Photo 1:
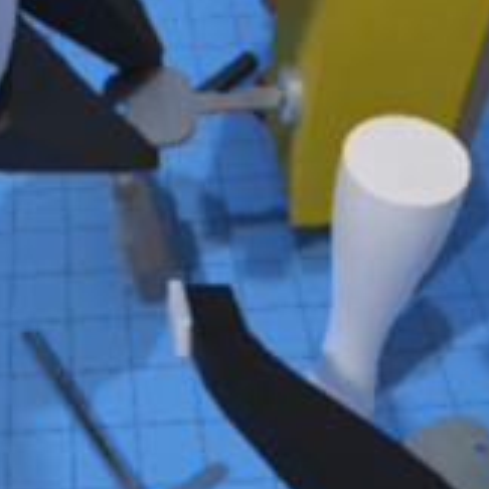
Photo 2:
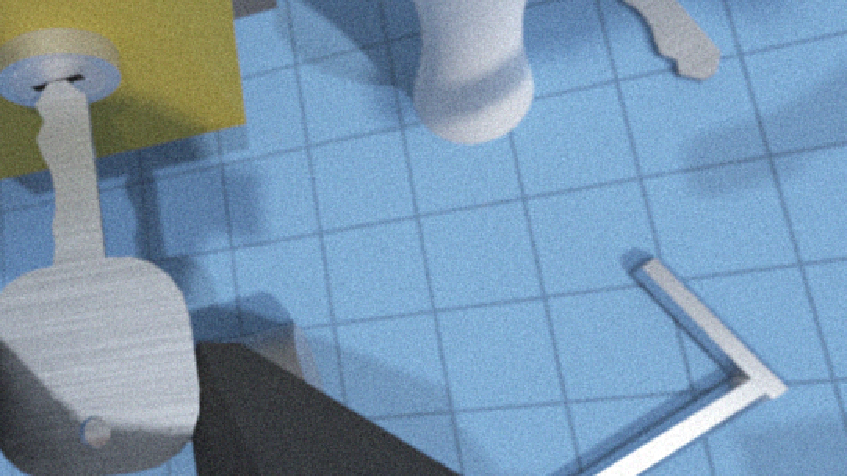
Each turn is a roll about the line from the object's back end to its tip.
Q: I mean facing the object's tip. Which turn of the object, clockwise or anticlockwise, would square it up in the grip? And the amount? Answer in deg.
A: 13° anticlockwise
